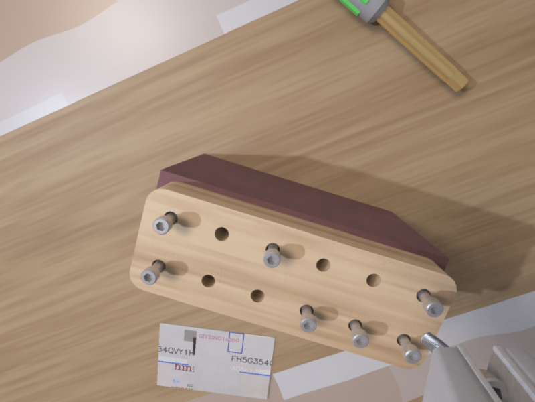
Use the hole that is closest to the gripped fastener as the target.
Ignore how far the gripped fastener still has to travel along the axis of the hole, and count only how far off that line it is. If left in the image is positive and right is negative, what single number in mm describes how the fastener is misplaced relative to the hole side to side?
-2.7 mm
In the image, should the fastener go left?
Yes
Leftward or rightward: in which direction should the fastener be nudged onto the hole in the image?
Leftward
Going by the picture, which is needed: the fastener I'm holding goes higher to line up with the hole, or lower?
lower
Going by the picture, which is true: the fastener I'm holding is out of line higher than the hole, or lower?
higher
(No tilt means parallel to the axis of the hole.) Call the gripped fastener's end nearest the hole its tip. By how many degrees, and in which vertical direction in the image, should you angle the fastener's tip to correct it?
13° up
